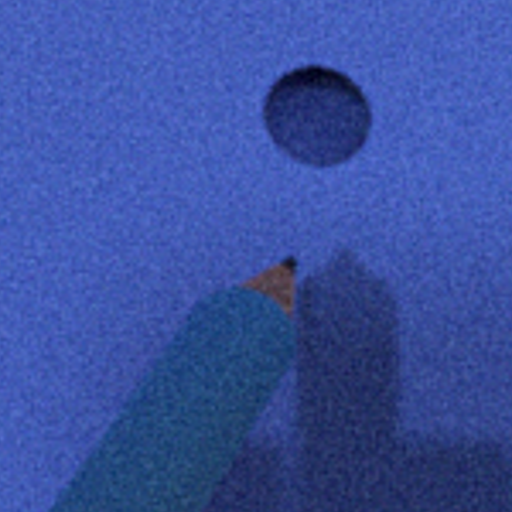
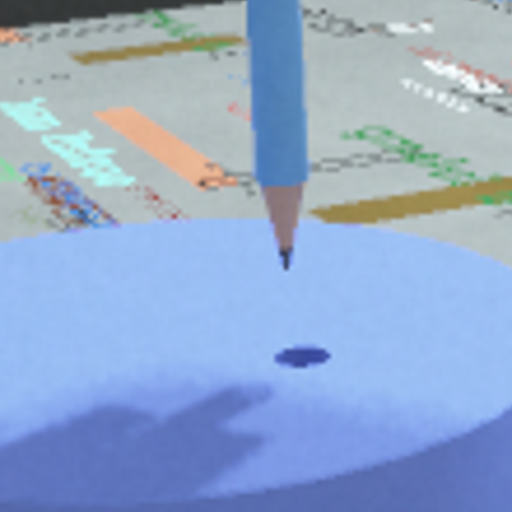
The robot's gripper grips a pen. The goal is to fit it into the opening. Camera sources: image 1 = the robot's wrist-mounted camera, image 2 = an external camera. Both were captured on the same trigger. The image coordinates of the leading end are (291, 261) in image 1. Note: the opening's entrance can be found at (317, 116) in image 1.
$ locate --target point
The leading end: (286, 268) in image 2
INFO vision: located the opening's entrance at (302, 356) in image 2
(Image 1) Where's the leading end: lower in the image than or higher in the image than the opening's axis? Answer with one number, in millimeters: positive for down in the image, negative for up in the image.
5.0
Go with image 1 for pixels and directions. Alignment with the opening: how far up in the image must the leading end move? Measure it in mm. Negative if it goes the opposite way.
5.0
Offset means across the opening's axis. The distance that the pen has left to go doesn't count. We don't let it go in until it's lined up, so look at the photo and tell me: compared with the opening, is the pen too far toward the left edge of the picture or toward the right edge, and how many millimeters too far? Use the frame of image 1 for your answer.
Toward the right edge, 1.7 mm
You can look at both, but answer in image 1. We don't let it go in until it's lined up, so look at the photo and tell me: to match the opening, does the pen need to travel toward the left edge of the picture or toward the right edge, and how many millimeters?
Toward the left edge, 1.7 mm
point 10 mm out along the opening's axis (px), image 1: (279, 168)
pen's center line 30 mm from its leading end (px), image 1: (155, 467)
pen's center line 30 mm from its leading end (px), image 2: (275, 49)
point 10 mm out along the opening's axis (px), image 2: (298, 286)
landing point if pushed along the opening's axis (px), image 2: (291, 370)
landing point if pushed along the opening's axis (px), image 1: (344, 181)
